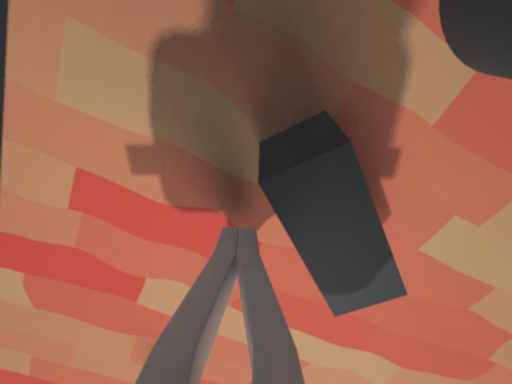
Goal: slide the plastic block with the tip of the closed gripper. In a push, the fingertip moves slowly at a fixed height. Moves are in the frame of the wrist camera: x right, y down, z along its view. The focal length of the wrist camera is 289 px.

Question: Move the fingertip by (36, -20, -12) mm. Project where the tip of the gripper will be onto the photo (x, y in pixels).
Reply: (316, 201)

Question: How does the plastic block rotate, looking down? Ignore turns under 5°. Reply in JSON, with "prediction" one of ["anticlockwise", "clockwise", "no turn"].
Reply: {"prediction": "clockwise"}
